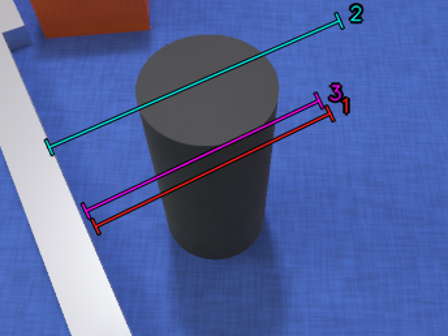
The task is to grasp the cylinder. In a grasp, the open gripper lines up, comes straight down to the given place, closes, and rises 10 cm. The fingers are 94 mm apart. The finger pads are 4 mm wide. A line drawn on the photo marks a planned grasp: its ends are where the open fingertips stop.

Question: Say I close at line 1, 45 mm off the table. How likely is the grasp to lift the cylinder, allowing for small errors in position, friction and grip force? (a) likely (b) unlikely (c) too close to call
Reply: a
